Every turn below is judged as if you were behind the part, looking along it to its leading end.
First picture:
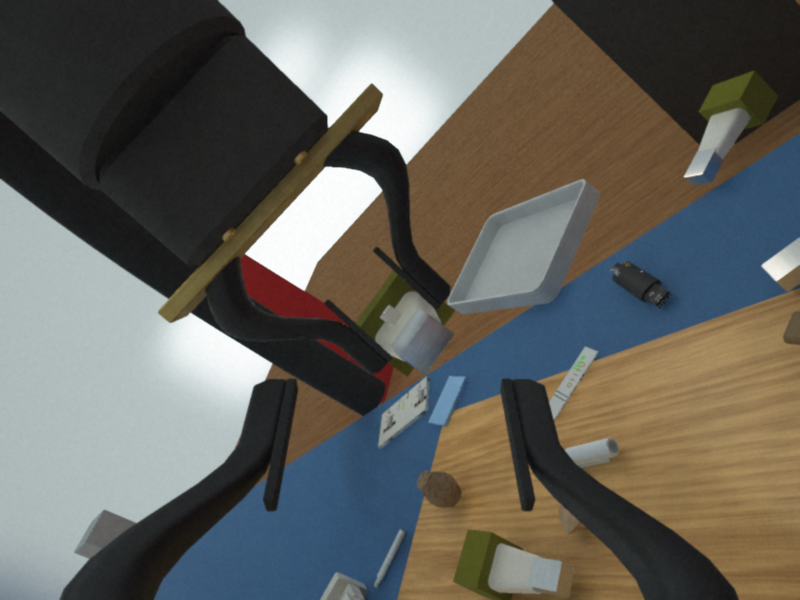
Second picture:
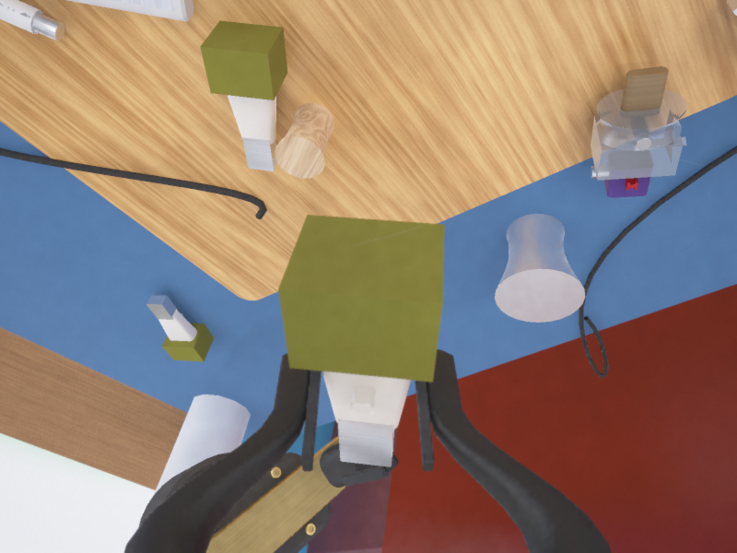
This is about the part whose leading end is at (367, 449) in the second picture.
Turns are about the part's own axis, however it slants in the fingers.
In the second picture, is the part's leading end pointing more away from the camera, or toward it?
away

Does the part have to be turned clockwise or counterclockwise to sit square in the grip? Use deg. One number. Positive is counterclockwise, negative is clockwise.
7.1
